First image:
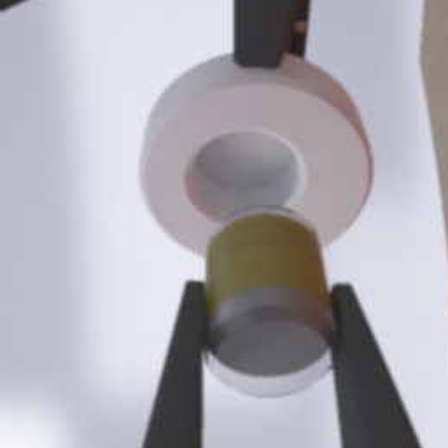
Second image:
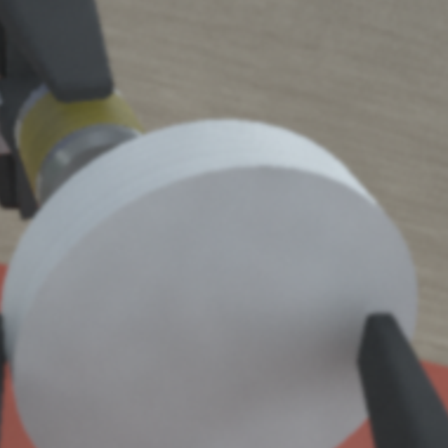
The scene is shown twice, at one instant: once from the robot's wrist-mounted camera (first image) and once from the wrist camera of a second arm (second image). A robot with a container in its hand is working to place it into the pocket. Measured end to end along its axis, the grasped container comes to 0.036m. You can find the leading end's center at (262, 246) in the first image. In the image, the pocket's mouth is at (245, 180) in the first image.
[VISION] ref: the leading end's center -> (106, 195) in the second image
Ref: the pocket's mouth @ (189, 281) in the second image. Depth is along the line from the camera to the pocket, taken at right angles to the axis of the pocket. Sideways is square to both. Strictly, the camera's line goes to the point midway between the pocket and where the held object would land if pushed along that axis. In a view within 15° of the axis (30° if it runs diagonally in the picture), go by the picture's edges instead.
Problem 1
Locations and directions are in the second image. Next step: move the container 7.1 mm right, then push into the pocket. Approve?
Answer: Yes. It's already straight, so go ahead.
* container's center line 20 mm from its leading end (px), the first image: (267, 305)
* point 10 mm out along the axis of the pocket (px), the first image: (247, 201)
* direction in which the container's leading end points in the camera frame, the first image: [0.00, -0.72, 0.69]
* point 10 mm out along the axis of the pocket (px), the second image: (173, 250)
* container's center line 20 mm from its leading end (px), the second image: (86, 154)
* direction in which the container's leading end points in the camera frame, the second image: [0.22, 0.61, -0.76]
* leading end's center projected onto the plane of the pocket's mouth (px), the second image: (150, 297)
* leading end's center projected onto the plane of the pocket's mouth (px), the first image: (255, 160)
